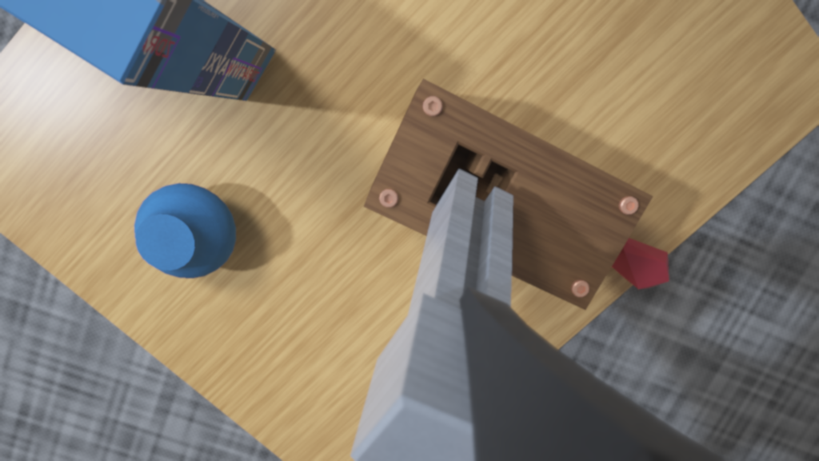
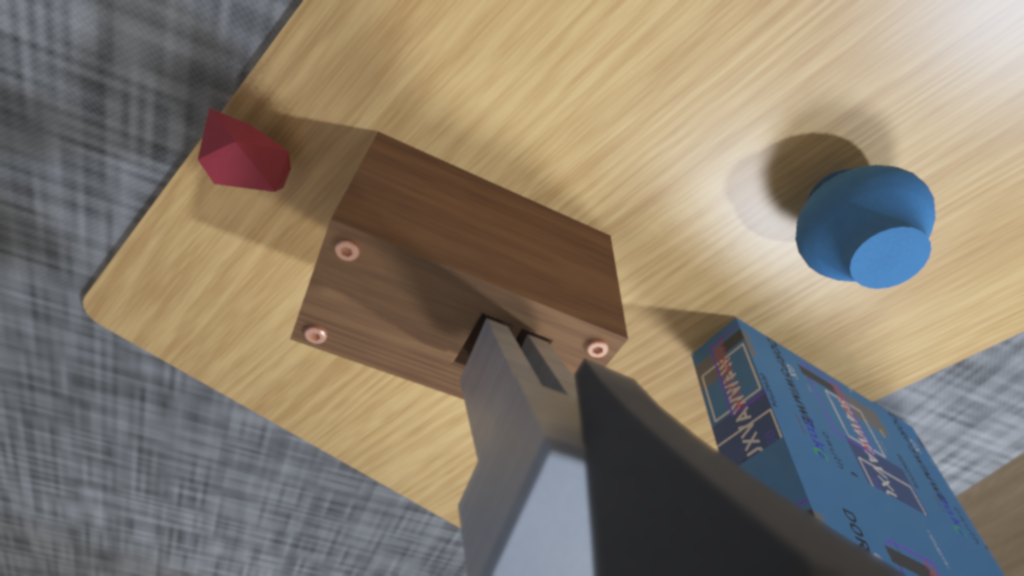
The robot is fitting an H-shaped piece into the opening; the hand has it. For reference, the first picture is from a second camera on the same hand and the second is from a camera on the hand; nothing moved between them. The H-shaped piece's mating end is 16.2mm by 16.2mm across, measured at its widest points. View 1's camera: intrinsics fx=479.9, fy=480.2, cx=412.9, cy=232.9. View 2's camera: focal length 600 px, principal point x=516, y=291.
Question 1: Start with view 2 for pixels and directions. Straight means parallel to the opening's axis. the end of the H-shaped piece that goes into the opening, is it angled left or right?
left
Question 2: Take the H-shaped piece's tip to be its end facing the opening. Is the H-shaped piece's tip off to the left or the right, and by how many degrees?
The left, 10°
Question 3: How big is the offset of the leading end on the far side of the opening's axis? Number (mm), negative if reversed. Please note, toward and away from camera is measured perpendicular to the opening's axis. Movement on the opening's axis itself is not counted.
-3
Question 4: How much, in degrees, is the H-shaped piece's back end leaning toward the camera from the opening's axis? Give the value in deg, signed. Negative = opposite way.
+26
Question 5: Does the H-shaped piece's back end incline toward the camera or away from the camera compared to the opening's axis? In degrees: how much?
toward, 26°
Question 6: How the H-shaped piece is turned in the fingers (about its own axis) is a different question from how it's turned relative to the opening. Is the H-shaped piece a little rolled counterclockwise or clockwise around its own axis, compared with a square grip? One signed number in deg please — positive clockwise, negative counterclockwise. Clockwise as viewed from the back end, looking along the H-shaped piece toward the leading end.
0
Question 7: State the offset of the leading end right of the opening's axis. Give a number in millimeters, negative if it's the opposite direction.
+1
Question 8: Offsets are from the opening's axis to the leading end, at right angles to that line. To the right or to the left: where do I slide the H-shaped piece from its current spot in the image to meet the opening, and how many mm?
To the left, 1 mm
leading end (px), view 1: x=471, y=202
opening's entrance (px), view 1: x=472, y=187
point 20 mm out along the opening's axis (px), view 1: x=485, y=198
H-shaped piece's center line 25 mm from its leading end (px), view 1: x=463, y=262
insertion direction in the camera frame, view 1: [-0.03, -0.23, 0.97]
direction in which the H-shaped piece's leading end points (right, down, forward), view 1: [0.17, -0.61, 0.77]
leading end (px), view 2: x=503, y=359
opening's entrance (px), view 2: x=500, y=352
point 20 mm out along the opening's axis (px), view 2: x=495, y=413
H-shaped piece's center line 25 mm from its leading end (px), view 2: x=522, y=400
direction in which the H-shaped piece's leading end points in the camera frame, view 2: [-0.17, -0.21, 0.96]
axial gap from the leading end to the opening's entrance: 6 mm
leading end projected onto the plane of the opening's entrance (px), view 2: x=504, y=342
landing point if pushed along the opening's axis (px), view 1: x=468, y=199
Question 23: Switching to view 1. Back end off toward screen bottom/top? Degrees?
Toward screen bottom, 25°
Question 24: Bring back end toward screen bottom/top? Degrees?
Toward screen top, 25°
